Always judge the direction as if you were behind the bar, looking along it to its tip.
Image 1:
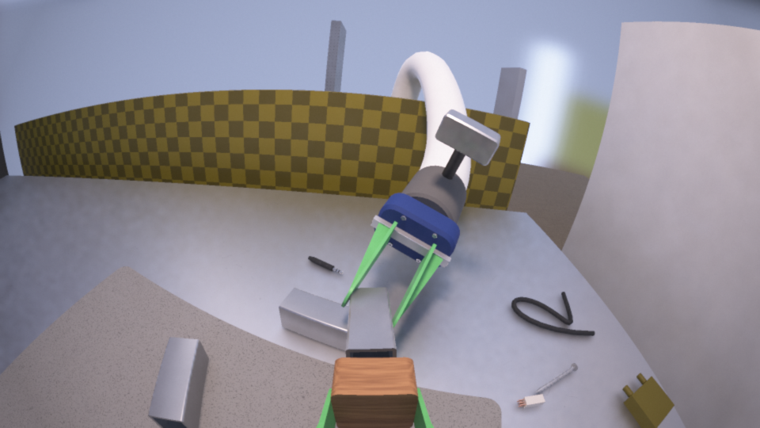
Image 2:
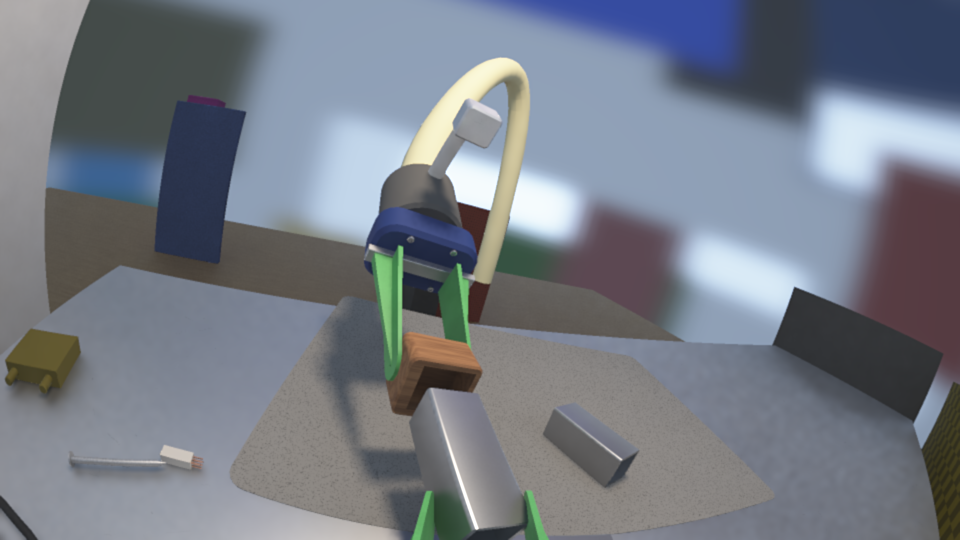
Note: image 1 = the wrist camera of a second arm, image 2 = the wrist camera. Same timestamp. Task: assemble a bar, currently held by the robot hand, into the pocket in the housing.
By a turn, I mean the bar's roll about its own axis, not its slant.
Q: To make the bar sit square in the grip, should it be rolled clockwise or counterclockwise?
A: Counterclockwise
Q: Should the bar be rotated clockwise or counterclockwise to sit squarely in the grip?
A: Counterclockwise
